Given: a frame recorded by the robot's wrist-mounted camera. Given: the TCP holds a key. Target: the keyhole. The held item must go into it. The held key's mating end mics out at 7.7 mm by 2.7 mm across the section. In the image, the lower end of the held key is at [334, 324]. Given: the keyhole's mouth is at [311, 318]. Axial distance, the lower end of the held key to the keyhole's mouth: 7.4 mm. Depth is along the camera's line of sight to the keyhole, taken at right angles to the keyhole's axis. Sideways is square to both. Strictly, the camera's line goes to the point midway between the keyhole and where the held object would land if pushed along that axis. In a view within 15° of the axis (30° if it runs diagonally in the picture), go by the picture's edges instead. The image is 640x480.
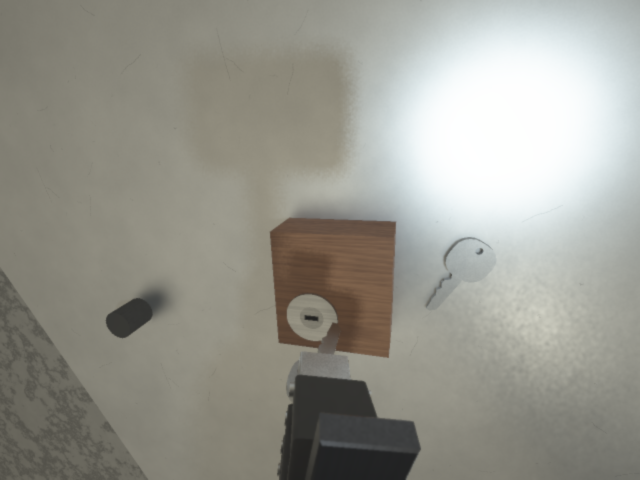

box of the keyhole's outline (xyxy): [304, 314, 318, 321]
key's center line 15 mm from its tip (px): [328, 344]
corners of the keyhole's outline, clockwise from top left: [304, 314], [318, 316], [318, 321], [304, 319]
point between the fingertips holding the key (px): [320, 375]
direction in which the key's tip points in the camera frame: [0.24, -0.42, 0.88]
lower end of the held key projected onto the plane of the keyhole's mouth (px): [337, 317]
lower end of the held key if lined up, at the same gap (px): [307, 325]
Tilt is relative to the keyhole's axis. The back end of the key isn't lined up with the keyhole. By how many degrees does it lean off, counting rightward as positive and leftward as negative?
+2.8°
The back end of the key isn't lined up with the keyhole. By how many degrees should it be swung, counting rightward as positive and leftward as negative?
-2.8°
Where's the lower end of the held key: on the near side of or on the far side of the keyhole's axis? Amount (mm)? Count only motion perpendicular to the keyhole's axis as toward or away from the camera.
7.7 mm to the near side
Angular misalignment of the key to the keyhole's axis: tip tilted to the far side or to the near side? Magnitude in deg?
6.3 degrees to the near side
